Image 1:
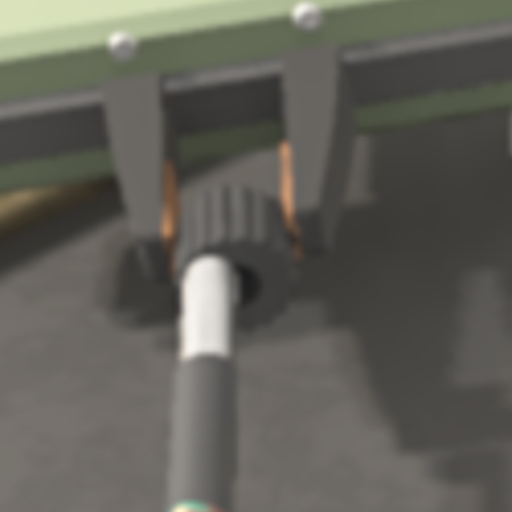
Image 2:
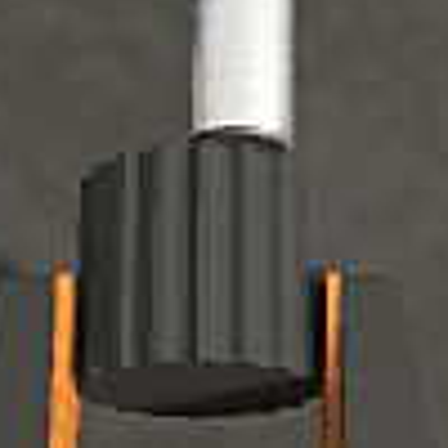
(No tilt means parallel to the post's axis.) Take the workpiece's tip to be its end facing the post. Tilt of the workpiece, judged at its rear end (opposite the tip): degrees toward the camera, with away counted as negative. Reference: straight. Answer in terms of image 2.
4°
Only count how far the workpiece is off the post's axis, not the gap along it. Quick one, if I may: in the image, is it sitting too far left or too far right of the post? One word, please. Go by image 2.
left
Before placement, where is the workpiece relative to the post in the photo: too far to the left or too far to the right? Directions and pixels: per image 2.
It's too far to the left.
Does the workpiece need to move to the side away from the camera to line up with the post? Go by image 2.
No
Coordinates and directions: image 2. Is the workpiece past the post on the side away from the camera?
Yes
